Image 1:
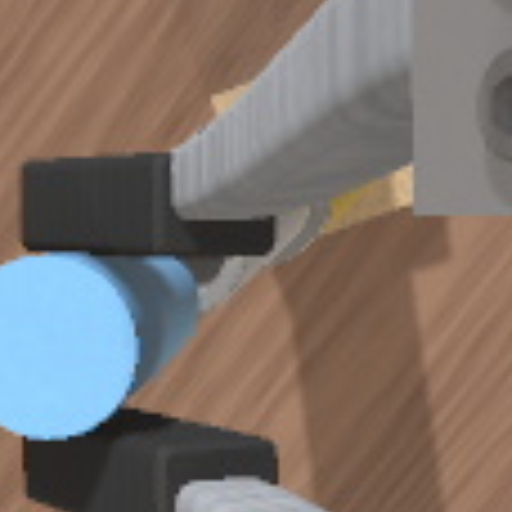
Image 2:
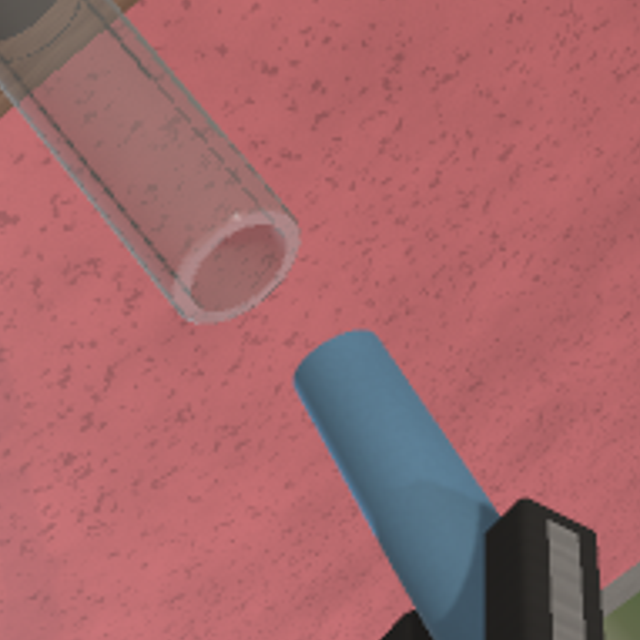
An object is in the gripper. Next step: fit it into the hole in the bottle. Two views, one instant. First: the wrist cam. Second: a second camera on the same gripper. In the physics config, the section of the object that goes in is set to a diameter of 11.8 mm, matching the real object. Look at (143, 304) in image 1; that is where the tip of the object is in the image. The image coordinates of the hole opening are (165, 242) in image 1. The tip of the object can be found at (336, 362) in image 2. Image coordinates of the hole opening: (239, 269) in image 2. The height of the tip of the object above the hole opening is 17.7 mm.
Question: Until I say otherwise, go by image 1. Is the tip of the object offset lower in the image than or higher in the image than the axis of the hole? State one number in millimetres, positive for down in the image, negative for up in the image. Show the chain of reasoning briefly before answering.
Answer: Tip at (143, 304), hole at (165, 242)
Gap along the axis ≈ 17.7 mm
Pushed straight in, it lands at (183, 275)
Its miss has a component of 31.1 px down in the image
Scale that way ≈ 9.78 px/mm
Offset = 31.1 / 9.78 = 3.2 mm
=> 3.2
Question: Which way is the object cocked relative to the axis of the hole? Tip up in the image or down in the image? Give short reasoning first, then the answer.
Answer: Tip at (143, 304)
30 mm back along its center line: (83, 330)
If it were straight, that would be at (55, 369)
The difference has a component of 40.9 px up in the image
At about 12.9 px/mm, that's 40.9 / 12.9 = 3.2 mm
Its back end leans asin(3.2 / 30) = 6° that way, so its tip points down in the image
=> Down
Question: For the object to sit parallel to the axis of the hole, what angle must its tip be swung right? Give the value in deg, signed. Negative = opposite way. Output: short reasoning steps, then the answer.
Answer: Tip at (143, 304)
30 mm back along its center line: (83, 330)
If it were straight, that would be at (55, 369)
The difference has a component of 26.2 px right
At about 12.93 px/mm, that's 26.2 / 12.93 = 2.0 mm
Its back end leans asin(2.0 / 30) = 4° that way, so its tip points left
=> 4
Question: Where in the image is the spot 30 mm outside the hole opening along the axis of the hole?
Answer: (90, 290)
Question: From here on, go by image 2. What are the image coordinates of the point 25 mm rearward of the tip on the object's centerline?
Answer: (457, 560)
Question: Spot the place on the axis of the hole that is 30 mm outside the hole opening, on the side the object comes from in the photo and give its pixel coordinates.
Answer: (402, 469)
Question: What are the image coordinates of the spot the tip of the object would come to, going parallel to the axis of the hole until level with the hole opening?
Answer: (240, 245)
